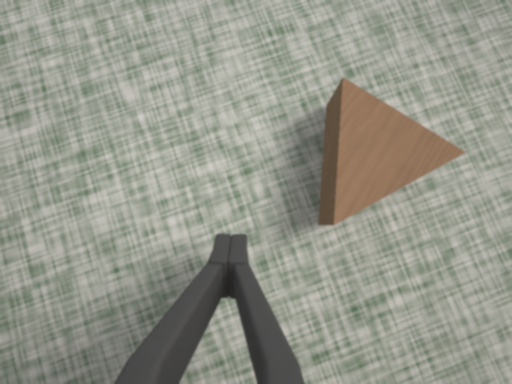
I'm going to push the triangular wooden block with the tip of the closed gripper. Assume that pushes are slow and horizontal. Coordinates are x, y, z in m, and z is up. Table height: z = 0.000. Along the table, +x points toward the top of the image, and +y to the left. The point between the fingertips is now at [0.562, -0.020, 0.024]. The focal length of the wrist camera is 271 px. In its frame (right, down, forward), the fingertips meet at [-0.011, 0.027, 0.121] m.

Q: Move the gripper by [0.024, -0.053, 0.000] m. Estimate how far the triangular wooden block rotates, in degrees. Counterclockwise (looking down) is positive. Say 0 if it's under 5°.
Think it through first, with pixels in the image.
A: The push goes from [232, 251] to [347, 198].
In the image, it goes mostly right.
The center of mass is at [367, 158]. Projected to the push's height, it's at [375, 153].
The push's line passes below the center of mass.
Pushing right, below the center of mass, turns it counterclockwise.
Answer: 19

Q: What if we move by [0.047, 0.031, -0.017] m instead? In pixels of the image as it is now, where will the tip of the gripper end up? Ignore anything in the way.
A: [177, 157]

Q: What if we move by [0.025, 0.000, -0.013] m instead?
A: [234, 198]
